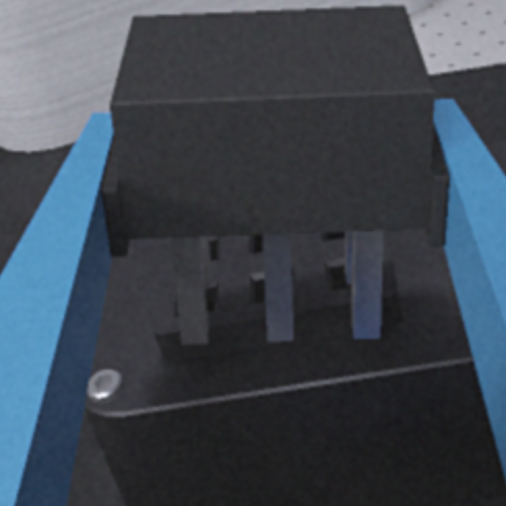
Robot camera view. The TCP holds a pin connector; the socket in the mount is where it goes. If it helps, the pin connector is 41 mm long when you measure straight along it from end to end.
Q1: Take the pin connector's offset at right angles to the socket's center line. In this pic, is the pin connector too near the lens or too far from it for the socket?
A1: Too near
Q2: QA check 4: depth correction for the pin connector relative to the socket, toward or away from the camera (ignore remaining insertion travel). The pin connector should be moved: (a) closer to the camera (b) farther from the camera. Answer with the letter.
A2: b
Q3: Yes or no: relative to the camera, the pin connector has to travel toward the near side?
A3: No
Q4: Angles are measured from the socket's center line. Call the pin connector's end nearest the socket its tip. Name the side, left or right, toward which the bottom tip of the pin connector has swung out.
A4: left
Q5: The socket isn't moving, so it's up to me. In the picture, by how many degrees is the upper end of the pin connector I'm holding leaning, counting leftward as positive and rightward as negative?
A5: -10°
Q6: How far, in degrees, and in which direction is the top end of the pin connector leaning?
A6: 10° to the right
